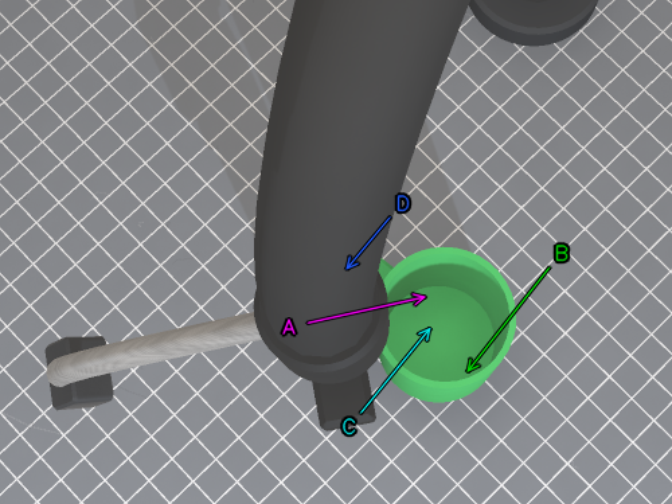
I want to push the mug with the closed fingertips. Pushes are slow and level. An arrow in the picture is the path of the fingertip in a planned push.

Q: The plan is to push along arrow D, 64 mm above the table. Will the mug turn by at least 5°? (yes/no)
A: yes

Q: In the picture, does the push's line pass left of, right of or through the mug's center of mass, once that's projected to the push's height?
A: Left of it

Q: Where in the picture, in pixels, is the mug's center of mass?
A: [432, 325]

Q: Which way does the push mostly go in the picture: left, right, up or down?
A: down

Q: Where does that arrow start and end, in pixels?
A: From [389, 217] to [347, 268]
